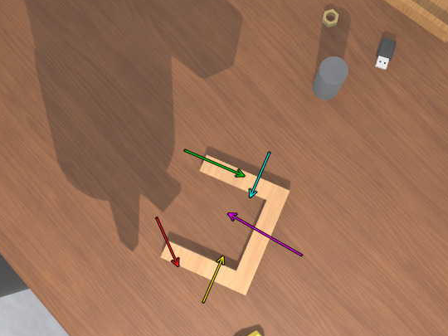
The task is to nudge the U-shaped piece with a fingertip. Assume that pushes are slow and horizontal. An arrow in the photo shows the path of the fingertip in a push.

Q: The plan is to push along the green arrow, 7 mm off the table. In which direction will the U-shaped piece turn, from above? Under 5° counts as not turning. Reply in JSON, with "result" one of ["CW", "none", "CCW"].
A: {"result": "CW"}
